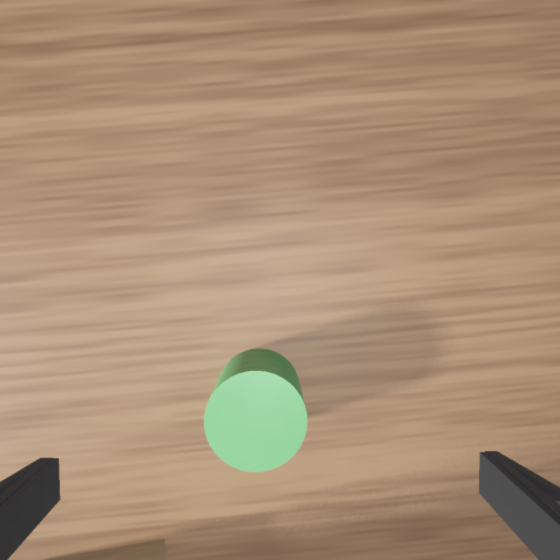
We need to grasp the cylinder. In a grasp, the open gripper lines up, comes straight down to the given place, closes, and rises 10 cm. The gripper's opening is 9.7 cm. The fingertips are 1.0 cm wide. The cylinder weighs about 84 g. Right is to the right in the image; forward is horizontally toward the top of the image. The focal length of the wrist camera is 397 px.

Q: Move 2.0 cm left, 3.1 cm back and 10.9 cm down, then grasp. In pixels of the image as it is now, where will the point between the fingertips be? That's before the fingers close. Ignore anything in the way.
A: [233, 418]

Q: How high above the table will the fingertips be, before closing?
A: 3.7 cm

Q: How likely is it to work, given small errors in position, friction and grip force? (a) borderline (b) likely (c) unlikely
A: b

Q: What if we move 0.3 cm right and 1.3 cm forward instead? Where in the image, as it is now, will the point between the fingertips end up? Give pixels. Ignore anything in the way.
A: [286, 419]

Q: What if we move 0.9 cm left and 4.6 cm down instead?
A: [246, 403]
